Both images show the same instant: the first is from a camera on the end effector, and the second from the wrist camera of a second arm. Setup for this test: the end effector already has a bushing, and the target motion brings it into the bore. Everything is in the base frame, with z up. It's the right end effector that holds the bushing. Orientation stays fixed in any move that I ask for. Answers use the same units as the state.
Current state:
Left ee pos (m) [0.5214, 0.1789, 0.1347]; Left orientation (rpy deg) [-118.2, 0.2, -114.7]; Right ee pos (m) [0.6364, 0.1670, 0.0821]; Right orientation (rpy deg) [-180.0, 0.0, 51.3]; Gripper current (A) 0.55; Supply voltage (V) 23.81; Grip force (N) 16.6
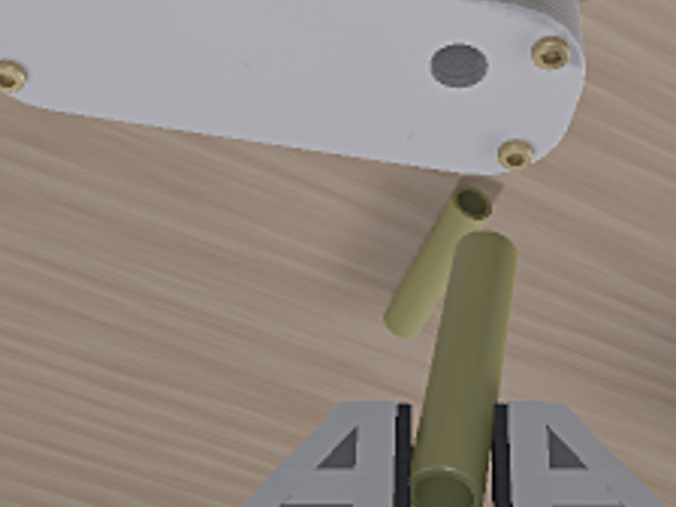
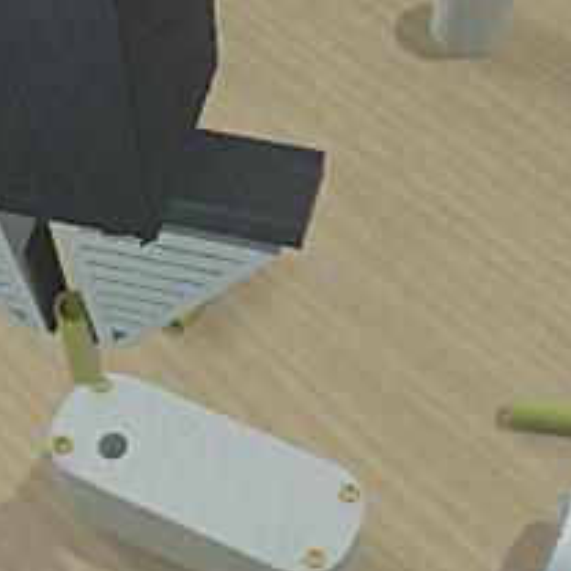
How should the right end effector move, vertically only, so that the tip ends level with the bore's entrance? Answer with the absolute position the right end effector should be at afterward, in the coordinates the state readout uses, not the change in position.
[0.6364, 0.1670, 0.0550]
